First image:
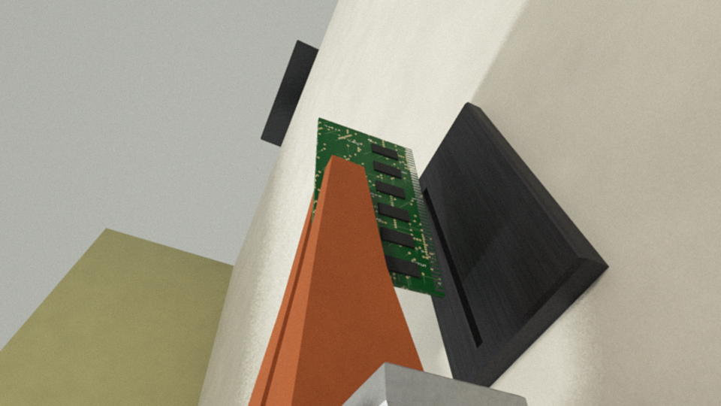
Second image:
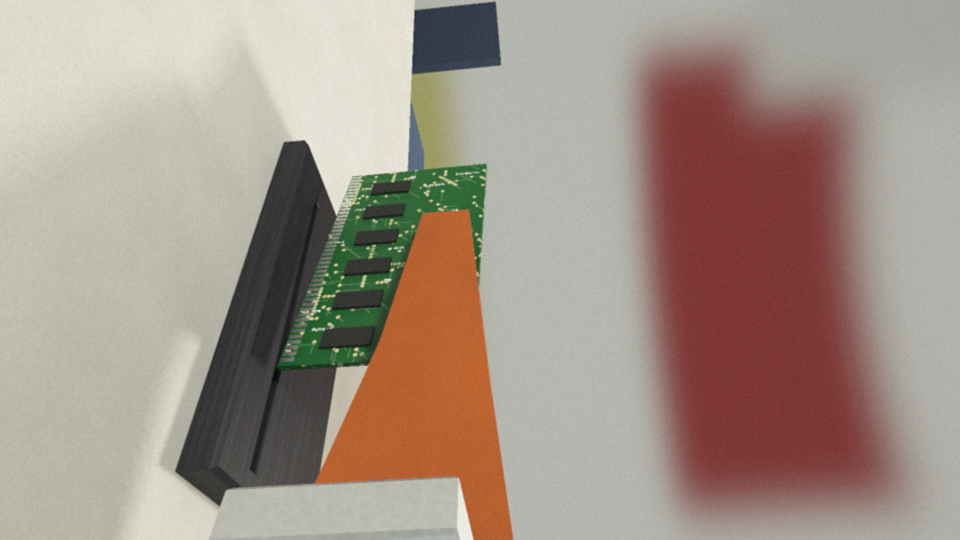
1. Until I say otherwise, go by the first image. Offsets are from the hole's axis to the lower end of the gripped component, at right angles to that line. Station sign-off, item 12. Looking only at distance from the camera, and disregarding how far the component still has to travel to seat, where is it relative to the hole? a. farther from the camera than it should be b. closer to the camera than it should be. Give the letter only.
a
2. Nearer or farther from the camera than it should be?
farther
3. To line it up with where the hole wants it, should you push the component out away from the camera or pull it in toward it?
Pull in
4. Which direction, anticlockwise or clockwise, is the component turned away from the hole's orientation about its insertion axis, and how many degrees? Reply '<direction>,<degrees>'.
clockwise,8
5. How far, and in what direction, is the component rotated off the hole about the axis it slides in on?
8 degrees clockwise
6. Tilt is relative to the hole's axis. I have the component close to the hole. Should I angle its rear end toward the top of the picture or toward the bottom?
Top
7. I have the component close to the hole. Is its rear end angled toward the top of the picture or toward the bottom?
Bottom
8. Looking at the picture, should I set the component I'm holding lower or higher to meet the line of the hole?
lower
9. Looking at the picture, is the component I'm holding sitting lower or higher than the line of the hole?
higher
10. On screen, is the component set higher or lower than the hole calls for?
higher
